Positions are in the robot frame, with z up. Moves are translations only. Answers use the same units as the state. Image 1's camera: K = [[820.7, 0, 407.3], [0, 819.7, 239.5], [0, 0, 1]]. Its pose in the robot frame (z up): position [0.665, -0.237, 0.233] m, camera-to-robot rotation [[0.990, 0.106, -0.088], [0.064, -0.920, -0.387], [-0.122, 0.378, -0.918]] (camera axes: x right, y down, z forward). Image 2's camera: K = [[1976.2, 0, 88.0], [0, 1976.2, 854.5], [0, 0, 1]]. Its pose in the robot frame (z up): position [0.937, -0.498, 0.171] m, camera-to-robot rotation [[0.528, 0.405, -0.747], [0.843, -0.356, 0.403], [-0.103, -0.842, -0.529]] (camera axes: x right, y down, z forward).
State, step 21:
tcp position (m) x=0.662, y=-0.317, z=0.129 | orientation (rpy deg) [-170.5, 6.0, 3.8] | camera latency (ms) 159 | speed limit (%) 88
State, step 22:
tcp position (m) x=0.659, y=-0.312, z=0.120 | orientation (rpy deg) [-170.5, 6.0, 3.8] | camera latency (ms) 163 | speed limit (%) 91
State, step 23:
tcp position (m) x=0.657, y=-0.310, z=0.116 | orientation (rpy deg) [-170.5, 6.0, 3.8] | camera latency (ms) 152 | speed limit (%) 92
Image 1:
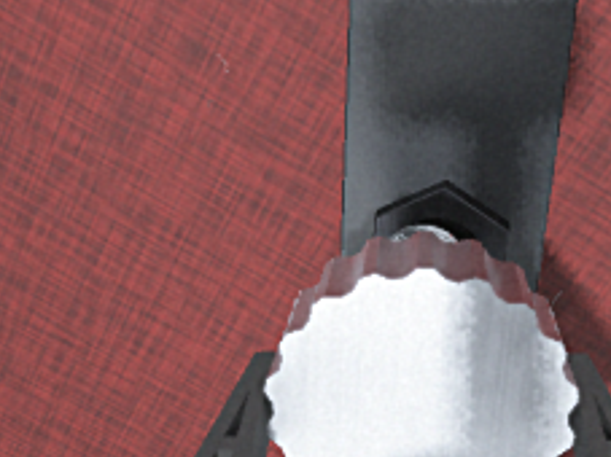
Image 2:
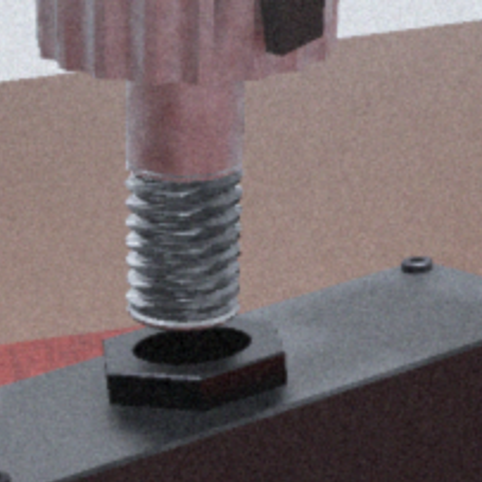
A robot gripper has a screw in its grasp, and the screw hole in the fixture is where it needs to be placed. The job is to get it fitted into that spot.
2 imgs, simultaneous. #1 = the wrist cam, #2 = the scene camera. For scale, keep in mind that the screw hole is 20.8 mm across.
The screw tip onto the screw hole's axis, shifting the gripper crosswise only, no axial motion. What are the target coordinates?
x=0.660, y=-0.311, z=0.116
